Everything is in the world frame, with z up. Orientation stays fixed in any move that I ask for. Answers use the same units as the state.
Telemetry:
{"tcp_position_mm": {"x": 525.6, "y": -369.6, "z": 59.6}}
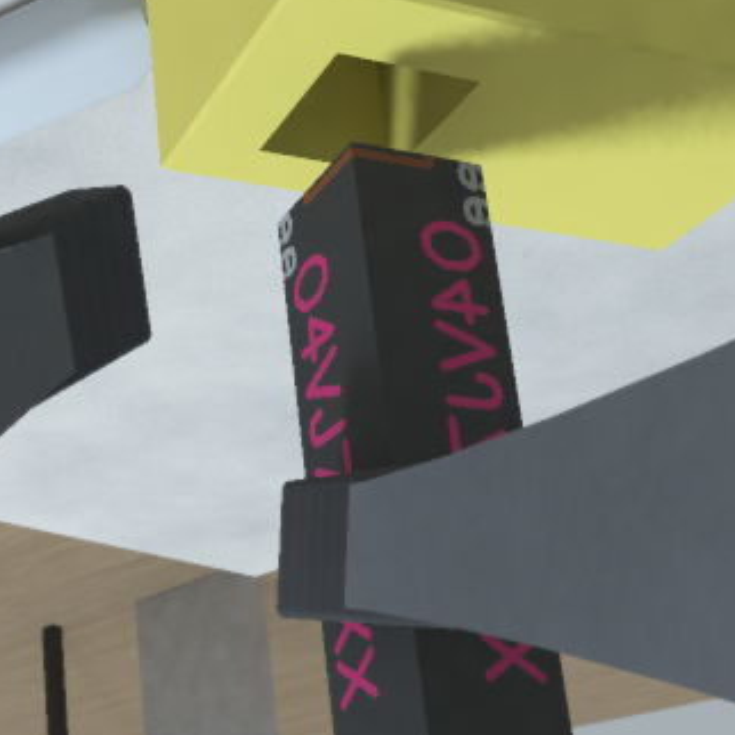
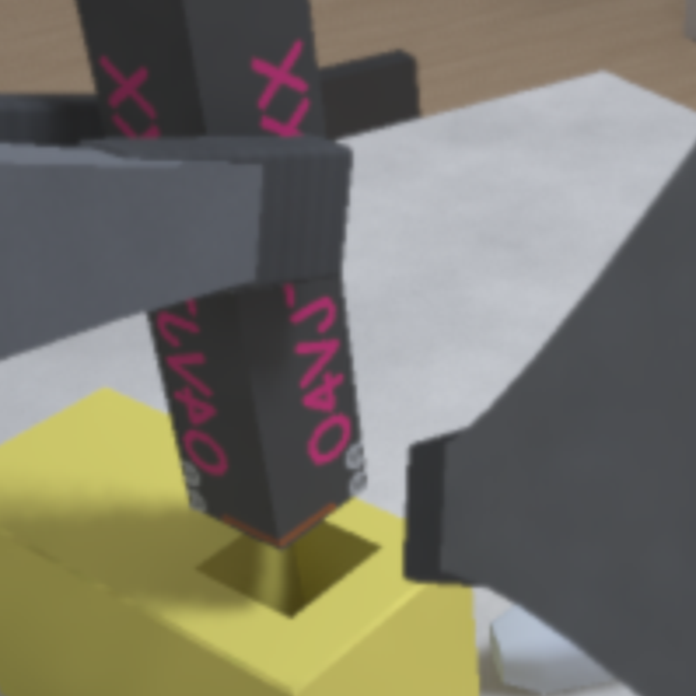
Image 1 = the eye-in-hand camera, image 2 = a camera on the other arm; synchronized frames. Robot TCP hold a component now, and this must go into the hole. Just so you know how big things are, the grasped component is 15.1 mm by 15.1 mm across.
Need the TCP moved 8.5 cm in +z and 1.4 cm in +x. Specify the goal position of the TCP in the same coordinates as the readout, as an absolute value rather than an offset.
{"x": 539.6, "y": -369.6, "z": 144.6}
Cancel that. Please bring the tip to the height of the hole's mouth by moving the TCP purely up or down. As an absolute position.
{"x": 525.6, "y": -369.6, "z": 50.9}
